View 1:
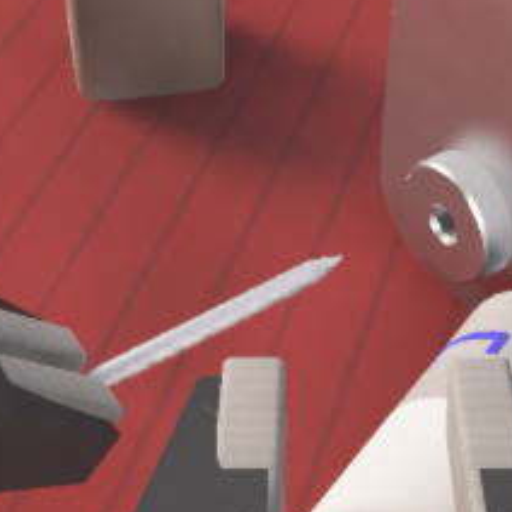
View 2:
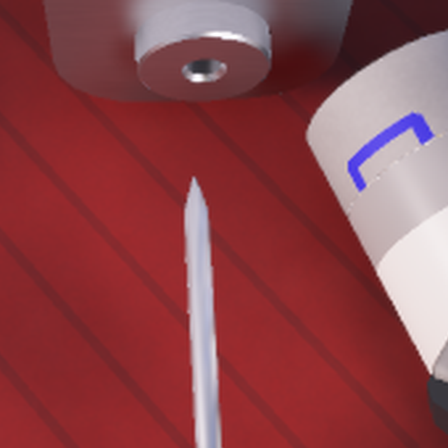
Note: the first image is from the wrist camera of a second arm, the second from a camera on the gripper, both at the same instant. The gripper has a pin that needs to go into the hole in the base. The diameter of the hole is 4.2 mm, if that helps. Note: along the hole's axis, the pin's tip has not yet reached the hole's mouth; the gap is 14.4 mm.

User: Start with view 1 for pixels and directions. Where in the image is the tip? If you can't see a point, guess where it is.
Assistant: (341, 257)
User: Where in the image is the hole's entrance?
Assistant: (443, 224)
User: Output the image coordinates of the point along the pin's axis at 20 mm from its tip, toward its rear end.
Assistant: (200, 329)
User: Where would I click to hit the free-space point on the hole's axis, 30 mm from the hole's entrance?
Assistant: (241, 321)
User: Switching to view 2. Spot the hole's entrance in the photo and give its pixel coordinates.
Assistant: (204, 70)
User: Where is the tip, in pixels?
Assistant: (194, 178)
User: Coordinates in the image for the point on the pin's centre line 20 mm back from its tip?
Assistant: (203, 344)
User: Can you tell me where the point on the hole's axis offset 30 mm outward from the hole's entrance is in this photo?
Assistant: (218, 305)
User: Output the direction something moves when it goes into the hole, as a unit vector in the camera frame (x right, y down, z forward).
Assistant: [-0.04, -0.93, 0.37]
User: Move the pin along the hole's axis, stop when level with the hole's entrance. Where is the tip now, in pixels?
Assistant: (188, 70)
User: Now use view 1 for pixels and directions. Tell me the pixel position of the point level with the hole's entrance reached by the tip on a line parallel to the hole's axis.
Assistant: (433, 213)
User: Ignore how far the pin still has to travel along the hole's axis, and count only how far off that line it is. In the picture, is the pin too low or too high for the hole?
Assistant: It's too high in the picture.
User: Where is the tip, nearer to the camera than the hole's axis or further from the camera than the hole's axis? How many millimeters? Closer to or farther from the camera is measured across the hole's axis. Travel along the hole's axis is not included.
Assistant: 1.0 mm further
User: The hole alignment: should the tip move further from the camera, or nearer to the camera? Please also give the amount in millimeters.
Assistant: 1.0 mm nearer
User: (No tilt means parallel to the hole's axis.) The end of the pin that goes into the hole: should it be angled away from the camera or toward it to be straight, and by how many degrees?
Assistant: Away from the camera, 2°
